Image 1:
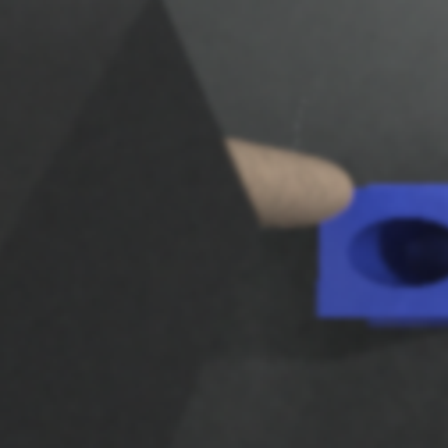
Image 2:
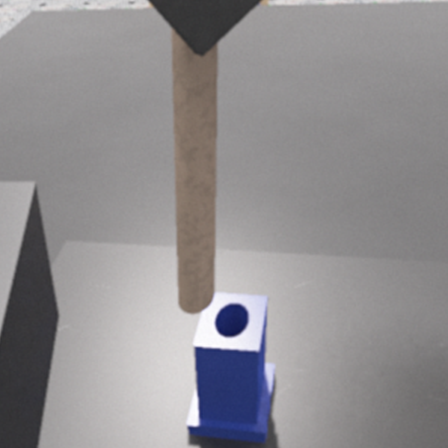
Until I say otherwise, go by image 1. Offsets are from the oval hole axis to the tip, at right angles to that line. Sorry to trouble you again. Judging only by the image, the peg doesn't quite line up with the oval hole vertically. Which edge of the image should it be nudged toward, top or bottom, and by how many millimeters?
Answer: Bottom, 4.7 mm
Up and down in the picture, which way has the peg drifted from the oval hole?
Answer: Up
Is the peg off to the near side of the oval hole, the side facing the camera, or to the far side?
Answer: far
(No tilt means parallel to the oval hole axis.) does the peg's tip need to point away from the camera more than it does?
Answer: no
